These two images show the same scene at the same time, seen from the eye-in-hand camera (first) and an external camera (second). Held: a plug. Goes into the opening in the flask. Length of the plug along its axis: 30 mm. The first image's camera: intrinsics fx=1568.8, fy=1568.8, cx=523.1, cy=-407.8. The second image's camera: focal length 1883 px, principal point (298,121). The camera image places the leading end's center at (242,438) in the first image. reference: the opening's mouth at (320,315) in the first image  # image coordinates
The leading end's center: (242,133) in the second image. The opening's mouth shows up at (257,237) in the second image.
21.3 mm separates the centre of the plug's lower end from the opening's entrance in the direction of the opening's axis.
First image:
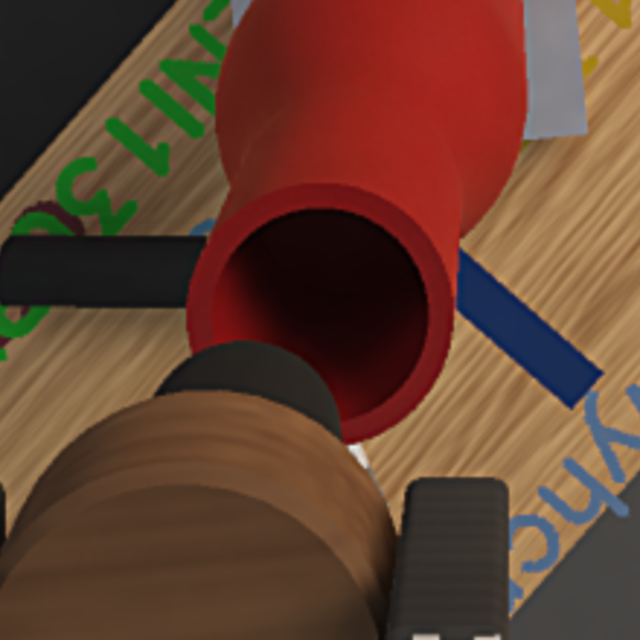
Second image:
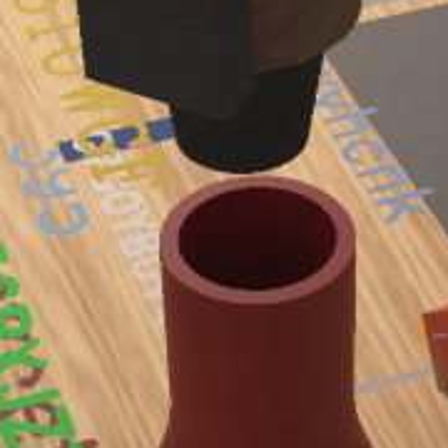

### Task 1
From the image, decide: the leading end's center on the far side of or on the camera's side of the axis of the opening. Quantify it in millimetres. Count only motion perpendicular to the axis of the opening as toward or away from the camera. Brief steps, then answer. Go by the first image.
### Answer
The first image: leading end at (242,438), opening at (320,315)
The second image: leading end at (242,133), opening at (257,237)
Let g be the gap along the axis, d the offset away from the first image's camera, and s the offset to the right in the first image
s ≈ -4.1 mm
In the first image it looks 10.9 mm out along the axis: 0.43 g + 0.9 d + 0.02 s = 10.9
In the second image it looks 13.5 mm out along the axis: 0.76 g - 0.46 d + 0.46 s = 13.5
Solving: g = 21.4 mm, d = 2.0 mm
So: far side, 2.0 mm
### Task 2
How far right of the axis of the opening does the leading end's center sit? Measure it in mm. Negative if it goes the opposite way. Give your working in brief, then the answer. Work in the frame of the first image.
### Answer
Leading end at (242,438), opening at (320,315)
Gap along the axis ≈ 21.3 mm
Pushed straight in, it lands at (276,323)
Its miss has a component of 40.0 px left
Scale that way ≈ 9.87 px/mm
Offset = 40.0 / 9.87 = 4.1 mm
So: -4.1
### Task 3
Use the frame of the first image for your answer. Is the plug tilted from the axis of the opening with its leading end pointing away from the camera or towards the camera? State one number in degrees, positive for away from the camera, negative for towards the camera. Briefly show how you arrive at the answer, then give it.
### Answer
If it were straight, the plug would be seen about 30° from end-on
It's seen about 30° from end-on
Its tail end leans 30 - 30 = 0°
So: 0
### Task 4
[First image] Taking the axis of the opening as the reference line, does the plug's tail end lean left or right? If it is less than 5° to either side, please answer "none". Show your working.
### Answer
Leading end at (242,438)
20 mm back along its center line: (204,586)
If it were straight, that would be at (198,584)
The difference has a component of 5.9 px right
At about 13.34 px/mm, that's 5.9 / 13.34 = 0.4 mm
Its tail end leans asin(0.4 / 20) = 1° that way, so its leading end points left
So: none
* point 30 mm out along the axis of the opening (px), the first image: (278,486)
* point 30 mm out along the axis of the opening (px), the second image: (251,58)
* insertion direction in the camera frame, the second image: [0.01, 0.80, 0.60]
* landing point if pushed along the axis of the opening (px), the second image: (246,257)
